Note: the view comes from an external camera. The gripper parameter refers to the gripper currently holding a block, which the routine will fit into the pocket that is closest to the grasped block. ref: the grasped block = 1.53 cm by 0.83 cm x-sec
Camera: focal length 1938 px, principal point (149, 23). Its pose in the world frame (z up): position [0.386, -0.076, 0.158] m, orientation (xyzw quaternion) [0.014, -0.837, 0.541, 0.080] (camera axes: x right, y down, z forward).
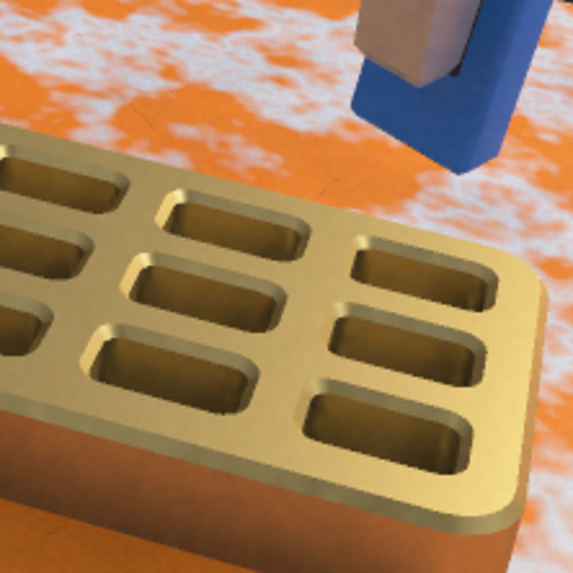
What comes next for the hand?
Swing the block's top 5° to the left and 3° further from the camera, pivoting on its lower end. Twist it 26° anticlockwise, as seen from its top. Shift the block 3 mm to the right and 3 mm nearer to the camera. Then slide it straight in.
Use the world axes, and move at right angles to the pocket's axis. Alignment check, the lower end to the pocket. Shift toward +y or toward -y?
+y
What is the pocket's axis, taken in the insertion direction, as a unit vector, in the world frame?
[0.00, 0.00, -1.00]
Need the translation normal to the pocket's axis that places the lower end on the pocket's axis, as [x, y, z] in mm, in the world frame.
[-2.2, 3.8, 0.0]
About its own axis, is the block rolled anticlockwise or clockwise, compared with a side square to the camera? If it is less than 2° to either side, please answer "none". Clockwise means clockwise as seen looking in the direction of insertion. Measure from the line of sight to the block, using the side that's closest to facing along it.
clockwise
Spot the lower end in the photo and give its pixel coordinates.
(421, 135)
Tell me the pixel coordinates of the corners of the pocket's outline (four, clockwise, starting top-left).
(315, 380), (465, 420), (456, 472), (300, 430)
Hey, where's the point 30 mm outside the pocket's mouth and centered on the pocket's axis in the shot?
(439, 193)
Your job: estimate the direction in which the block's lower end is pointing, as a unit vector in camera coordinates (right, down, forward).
[-0.21, 0.86, 0.46]
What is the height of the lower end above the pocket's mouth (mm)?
35
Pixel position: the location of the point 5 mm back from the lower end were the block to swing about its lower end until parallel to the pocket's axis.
(431, 93)
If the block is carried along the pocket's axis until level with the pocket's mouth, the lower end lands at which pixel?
(359, 403)
